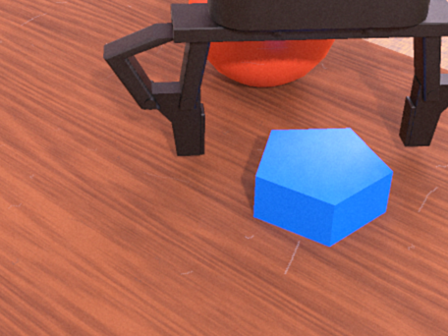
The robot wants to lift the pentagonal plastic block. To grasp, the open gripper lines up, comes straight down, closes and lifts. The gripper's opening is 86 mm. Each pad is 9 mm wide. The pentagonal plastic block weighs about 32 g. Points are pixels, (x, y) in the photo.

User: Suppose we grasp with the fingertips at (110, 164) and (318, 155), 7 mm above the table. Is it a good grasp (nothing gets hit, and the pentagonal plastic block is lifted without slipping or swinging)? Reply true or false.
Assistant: false
